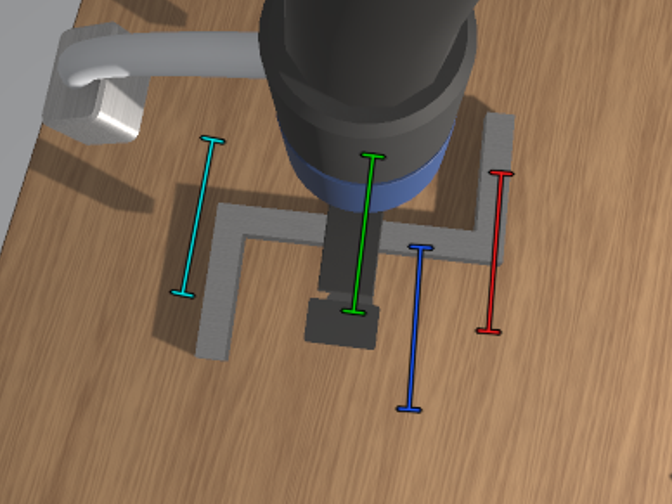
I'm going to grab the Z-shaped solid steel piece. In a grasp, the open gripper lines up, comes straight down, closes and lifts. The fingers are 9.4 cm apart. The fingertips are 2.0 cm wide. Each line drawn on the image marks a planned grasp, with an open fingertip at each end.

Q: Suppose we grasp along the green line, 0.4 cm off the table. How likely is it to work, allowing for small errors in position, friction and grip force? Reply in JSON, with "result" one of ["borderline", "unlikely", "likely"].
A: {"result": "likely"}
